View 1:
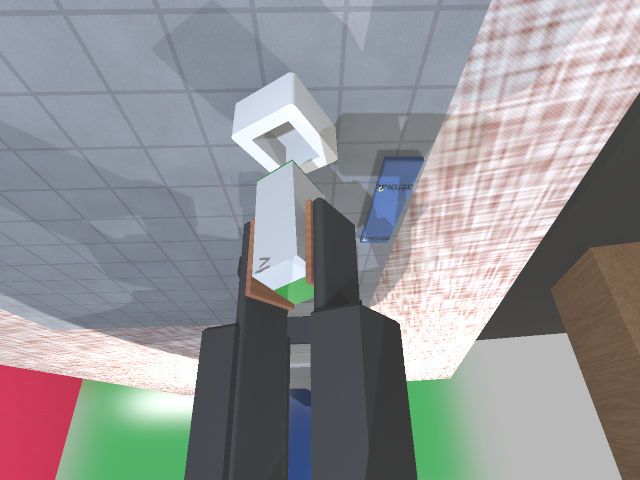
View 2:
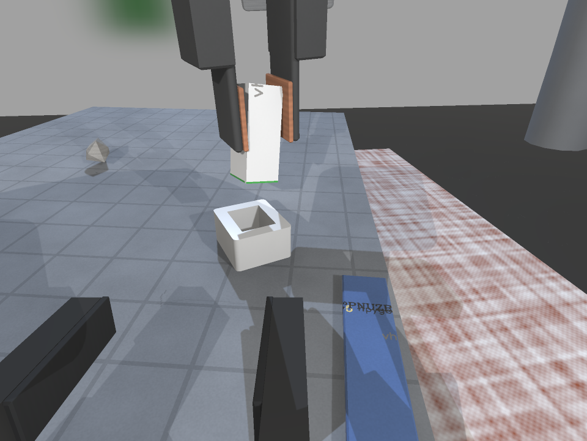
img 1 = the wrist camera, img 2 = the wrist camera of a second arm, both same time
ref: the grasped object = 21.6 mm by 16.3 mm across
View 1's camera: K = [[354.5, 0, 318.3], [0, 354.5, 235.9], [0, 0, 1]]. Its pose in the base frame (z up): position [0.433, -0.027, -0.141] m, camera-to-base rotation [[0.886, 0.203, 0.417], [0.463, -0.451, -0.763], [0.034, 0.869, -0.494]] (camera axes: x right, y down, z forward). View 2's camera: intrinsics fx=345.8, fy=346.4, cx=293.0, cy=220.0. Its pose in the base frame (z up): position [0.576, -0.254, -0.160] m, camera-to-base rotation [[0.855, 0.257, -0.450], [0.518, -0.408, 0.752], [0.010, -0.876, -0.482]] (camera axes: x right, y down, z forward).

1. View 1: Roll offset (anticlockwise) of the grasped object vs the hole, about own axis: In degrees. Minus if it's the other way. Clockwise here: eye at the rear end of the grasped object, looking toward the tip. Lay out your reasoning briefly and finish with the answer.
Across its tip, its midline runs from (275, 197) to (309, 178)
Matched to the hole, that would run from (274, 197) to (309, 178)
So it's rolled about 1° anticlockwise
So: 1
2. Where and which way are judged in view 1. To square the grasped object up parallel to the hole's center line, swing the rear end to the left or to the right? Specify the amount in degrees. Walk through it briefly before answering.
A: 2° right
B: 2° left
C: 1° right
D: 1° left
Tip at (291, 188)
30 mm back along its center line: (294, 249)
If it were straight, that would be at (291, 258)
The difference has a component of 2.8 px to the right
At about 2.99 px/mm, that's 2.8 / 2.99 = 0.9 mm
Its rear end leans asin(0.9 / 30) = 2° that way, so its tip points to the left
So: B
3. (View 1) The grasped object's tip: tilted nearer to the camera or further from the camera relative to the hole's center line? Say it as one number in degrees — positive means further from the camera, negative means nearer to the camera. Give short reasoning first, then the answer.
Tip at (291, 188)
30 mm back along its center line: (294, 249)
If it were straight, that would be at (291, 258)
The difference has a component of 7.8 px nearer to the camera
At about 1.35 px/mm, that's 7.8 / 1.35 = 5.8 mm
Its rear end leans asin(5.8 / 30) = 11° that way, so its tip points further from the camera
So: 11
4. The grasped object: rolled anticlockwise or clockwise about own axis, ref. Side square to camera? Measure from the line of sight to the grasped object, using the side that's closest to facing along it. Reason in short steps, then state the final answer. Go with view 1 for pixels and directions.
Across its tip, its midline runs from (275, 197) to (309, 178)
Square to the camera, that would run from (270, 188) to (313, 187)
So it's rolled about 34° anticlockwise
So: Anticlockwise
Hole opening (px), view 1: (286, 148)
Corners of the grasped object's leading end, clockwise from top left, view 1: (257, 180), (292, 159), (324, 195), (291, 212)
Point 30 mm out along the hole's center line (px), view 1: (286, 208)
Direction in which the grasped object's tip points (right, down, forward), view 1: [-0.08, -0.76, 0.65]
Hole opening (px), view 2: (250, 217)
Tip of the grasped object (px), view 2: (253, 178)
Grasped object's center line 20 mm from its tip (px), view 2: (254, 136)
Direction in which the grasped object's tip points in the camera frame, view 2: [-0.07, 0.95, 0.31]
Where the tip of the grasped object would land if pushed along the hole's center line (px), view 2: (255, 216)
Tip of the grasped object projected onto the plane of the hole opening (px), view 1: (292, 146)
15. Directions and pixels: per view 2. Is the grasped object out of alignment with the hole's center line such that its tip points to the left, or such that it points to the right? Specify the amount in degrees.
5° left
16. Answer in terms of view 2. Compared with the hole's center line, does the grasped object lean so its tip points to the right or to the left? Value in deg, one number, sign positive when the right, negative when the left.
-5
